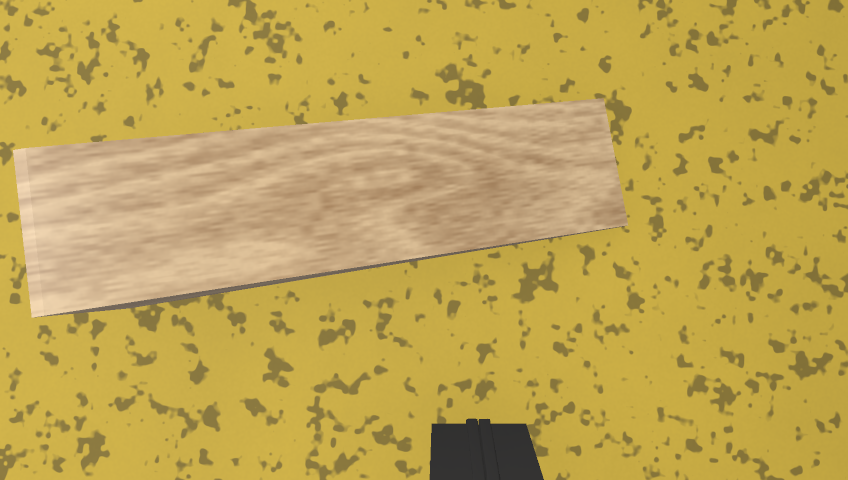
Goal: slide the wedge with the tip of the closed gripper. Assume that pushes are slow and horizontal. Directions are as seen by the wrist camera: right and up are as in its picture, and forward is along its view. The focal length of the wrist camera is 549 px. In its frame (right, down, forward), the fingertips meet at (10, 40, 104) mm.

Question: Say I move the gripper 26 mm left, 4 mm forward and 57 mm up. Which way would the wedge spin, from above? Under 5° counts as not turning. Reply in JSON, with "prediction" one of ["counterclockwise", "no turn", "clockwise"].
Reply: {"prediction": "counterclockwise"}

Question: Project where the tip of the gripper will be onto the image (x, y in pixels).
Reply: (343, 156)

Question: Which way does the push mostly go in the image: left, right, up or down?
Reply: up

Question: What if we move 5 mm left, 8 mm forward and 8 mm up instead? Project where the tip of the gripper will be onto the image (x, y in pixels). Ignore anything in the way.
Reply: (447, 396)
